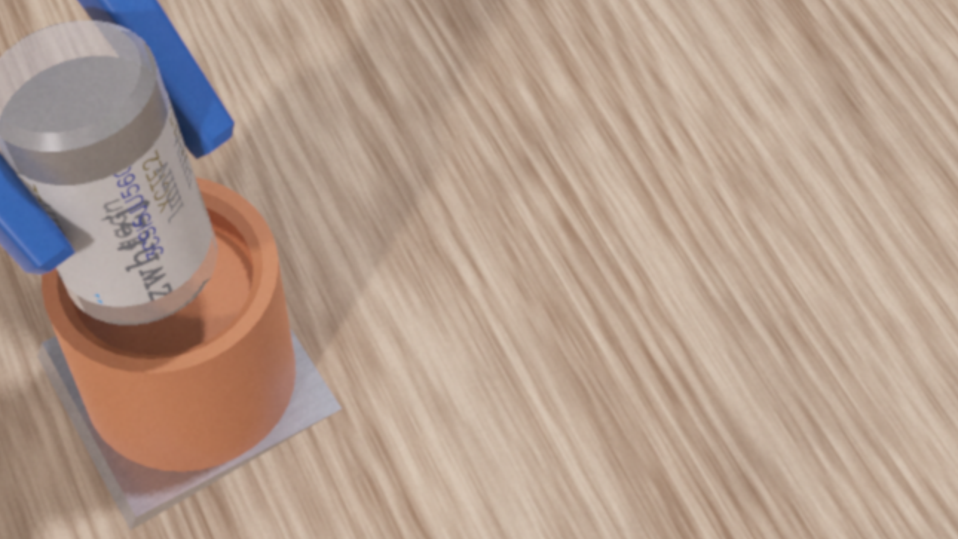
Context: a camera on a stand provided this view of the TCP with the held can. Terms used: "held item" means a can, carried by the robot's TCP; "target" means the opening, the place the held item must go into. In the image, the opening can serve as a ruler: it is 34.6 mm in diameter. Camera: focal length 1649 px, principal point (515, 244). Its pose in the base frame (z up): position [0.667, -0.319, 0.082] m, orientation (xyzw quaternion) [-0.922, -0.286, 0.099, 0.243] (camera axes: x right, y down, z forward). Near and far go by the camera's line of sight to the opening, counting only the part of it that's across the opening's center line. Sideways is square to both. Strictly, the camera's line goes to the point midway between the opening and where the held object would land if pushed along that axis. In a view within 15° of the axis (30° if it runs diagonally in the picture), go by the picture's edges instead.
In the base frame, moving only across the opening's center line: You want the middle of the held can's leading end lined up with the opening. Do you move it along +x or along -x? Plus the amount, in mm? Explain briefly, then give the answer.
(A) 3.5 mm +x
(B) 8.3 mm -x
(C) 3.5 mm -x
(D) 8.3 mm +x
Move right ≈ 2.7 mm, along [0.57, 0.82, -0.09]
Move farther from the camera ≈ 6.2 mm, along [-0.82, 0.57, -0.02]
x: 2.7 × 0.57 + 6.2 × -0.82 = -3.5 mm
Final answer: C

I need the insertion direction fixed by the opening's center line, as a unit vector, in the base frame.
[-0.03, -0.08, -1.00]

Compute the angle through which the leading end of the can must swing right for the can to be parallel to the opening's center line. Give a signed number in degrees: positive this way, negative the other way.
-4

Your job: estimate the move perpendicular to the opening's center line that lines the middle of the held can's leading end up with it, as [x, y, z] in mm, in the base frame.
[-3.6, 5.8, -0.3]

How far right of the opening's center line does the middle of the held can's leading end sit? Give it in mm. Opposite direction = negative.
-2.7

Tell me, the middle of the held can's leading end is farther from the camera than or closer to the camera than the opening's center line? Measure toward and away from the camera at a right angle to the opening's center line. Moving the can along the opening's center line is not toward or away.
closer

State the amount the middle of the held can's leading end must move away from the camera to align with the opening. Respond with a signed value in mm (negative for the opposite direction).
6.2

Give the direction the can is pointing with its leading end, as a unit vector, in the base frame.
[0.08, -0.08, -0.99]

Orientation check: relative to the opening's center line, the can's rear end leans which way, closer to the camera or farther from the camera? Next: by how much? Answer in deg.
5 degrees farther

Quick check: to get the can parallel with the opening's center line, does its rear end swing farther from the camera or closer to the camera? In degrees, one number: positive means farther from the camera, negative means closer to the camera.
-5

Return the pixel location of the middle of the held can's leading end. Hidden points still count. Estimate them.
(143, 267)

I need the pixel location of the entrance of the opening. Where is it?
(160, 270)

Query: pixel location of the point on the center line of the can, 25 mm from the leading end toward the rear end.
(108, 180)

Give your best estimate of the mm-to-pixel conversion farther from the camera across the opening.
4.4

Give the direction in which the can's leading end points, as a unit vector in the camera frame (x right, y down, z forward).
[0.06, 0.60, 0.80]

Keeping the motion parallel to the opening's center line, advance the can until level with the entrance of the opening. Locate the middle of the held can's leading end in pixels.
(153, 300)

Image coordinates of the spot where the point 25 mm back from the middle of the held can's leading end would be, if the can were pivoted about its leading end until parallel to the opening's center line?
(120, 188)
